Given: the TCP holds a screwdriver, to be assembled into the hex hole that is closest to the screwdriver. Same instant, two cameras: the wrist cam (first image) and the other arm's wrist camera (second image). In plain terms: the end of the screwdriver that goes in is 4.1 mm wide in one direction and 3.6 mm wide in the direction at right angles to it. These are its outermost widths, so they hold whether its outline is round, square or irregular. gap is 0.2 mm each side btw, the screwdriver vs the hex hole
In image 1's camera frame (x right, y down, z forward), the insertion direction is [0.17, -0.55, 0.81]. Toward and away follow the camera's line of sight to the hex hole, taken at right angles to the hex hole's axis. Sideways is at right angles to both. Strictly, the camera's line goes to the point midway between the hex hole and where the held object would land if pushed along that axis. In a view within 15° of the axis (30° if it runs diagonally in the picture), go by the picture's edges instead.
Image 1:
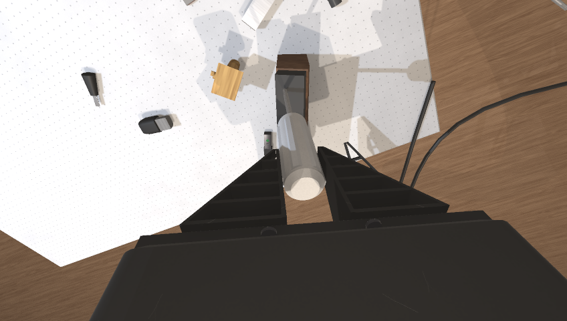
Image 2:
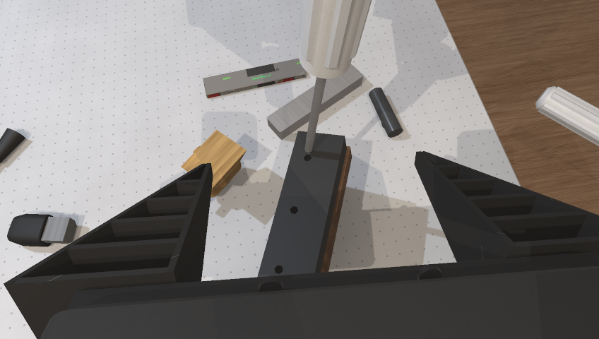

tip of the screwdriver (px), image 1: [284, 90]
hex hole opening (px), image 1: [285, 92]
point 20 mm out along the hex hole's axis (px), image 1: [281, 100]
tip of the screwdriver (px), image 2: [308, 149]
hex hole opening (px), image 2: [307, 157]
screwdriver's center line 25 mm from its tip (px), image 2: [312, 125]
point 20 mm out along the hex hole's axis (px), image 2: [300, 138]
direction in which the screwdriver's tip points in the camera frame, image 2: [-0.08, 0.44, 0.90]
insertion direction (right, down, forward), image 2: [0.18, 0.46, 0.87]
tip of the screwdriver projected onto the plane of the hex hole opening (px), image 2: [309, 152]
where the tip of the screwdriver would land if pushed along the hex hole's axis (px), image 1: [285, 89]
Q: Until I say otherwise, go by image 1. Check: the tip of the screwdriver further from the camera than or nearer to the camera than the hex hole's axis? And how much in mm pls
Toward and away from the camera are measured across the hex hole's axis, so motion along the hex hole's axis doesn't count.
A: 3 mm nearer
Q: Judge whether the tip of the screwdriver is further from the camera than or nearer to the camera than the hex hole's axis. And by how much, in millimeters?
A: 3 mm nearer
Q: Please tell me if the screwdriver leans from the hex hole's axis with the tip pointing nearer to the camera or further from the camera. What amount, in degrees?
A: 8° further
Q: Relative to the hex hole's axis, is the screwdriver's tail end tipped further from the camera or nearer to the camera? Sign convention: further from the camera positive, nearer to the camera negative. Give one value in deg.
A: -8
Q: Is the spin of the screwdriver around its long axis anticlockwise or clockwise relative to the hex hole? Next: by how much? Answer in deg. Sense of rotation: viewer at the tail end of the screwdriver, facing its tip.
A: Can't tell exactly from this view: somewhere between 28° clockwise and 6° anticlockwise. A closer look or another angle would help.
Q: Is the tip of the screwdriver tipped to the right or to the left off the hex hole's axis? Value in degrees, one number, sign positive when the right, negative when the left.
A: -12
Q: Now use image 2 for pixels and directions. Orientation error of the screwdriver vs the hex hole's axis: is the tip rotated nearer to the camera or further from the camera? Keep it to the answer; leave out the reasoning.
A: further
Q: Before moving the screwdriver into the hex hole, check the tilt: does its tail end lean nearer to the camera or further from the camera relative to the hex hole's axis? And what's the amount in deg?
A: 6° nearer
